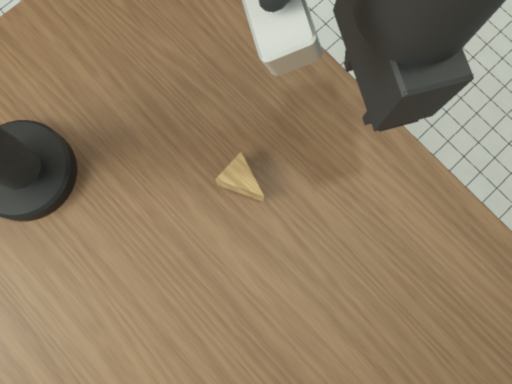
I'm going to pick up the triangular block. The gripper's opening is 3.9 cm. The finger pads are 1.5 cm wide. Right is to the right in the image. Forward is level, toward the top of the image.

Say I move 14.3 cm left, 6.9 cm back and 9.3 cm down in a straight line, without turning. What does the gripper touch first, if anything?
The triangular block
